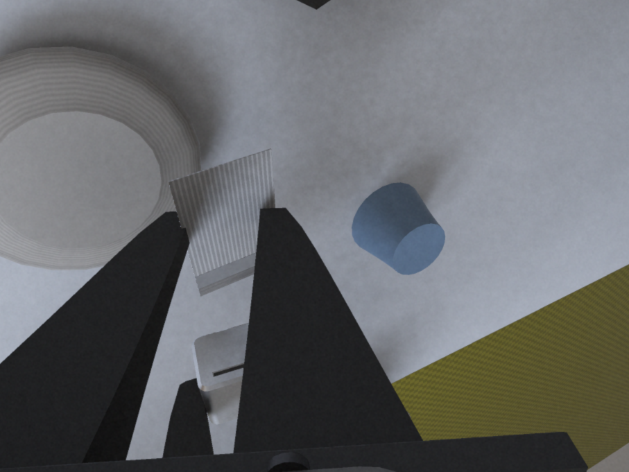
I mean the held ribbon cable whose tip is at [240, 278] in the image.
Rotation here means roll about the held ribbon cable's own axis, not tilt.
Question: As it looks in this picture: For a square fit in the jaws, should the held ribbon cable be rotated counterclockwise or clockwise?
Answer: clockwise
